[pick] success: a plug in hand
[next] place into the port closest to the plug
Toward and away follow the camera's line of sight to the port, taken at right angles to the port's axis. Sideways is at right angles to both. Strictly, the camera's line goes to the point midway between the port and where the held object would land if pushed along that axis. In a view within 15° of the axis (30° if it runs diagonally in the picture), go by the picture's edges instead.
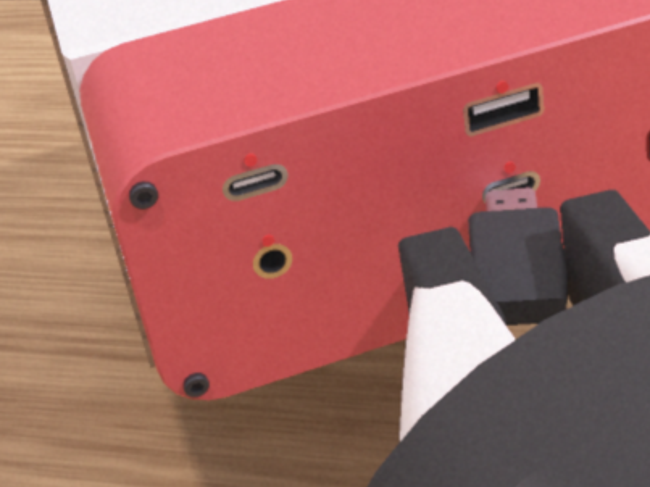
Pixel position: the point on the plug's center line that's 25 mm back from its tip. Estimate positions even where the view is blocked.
(521, 300)

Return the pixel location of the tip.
(510, 194)

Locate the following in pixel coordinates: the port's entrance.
(511, 188)

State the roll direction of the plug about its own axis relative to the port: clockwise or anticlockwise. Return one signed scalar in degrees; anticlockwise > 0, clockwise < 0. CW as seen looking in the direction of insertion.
0

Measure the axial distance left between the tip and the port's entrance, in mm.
1.5 mm

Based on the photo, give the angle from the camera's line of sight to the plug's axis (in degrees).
40°

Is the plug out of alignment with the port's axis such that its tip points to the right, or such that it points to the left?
right

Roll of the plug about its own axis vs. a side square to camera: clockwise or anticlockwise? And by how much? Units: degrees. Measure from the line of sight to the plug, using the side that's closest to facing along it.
clockwise, 2°

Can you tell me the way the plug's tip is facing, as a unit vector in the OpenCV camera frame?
[0.04, -0.60, 0.80]

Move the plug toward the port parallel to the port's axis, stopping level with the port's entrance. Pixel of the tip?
(506, 189)
